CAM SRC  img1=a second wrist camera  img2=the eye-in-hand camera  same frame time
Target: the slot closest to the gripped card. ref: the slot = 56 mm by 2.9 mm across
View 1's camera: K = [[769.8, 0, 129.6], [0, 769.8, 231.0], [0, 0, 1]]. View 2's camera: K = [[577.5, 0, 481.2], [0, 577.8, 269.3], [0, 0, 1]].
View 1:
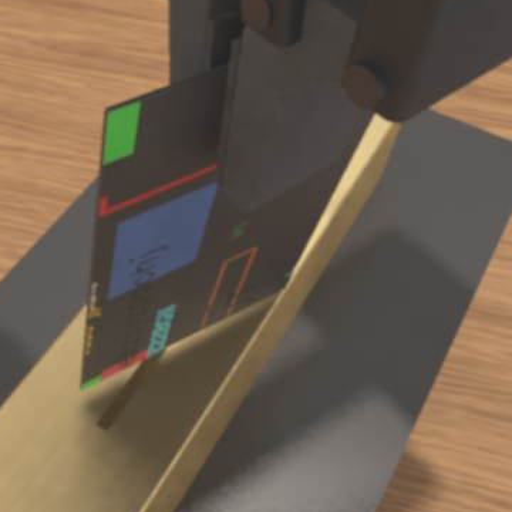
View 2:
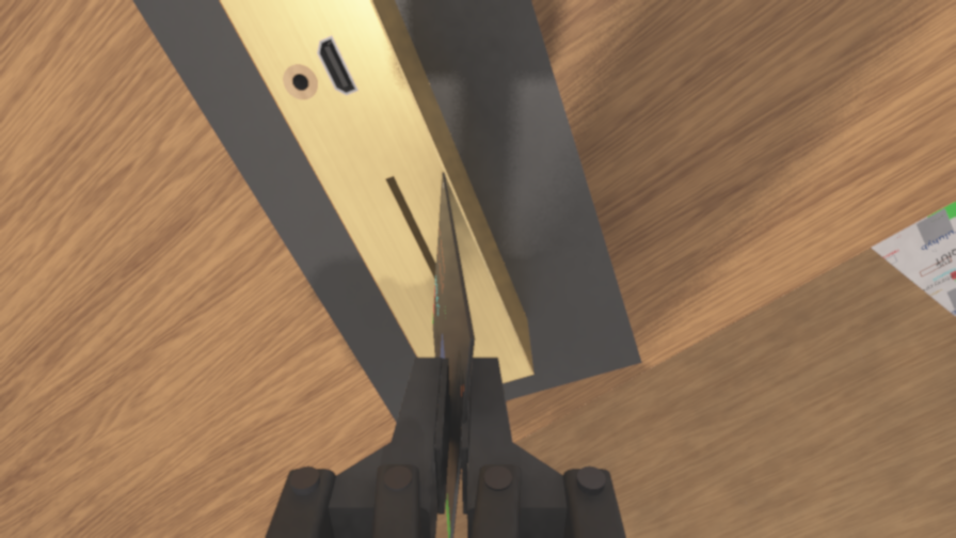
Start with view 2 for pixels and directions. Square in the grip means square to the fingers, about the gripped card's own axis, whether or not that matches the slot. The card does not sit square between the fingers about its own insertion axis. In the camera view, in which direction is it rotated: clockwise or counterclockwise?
Clockwise
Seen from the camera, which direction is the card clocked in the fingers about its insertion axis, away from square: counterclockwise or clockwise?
clockwise
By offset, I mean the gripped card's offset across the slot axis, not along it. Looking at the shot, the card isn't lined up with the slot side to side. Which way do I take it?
Left
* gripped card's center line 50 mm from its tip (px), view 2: (448, 344)
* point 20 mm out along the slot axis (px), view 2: (420, 285)
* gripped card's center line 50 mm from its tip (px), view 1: (232, 204)
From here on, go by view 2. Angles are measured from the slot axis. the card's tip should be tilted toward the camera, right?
yes
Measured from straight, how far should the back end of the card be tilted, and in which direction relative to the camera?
3°, away from the camera
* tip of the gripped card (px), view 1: (187, 336)
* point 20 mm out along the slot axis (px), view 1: (175, 280)
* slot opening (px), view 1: (171, 330)
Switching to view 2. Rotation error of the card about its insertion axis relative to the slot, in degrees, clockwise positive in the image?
+26
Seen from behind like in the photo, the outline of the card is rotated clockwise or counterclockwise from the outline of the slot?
clockwise
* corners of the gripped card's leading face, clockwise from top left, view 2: (441, 176), (444, 176), (435, 318), (432, 318)
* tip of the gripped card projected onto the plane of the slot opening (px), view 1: (187, 340)
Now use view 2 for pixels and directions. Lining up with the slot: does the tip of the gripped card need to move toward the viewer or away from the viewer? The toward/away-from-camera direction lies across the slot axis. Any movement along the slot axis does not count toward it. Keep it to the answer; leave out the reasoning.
away
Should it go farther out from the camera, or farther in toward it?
Farther out from the camera, 2.0 mm.
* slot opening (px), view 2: (426, 252)
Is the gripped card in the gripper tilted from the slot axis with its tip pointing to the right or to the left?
left
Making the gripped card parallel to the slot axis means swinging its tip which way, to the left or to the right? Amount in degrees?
right, 6°
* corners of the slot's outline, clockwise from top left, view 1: (226, 246), (236, 251), (106, 431), (95, 424)
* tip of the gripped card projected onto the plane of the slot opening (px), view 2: (438, 249)
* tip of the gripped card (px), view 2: (438, 252)
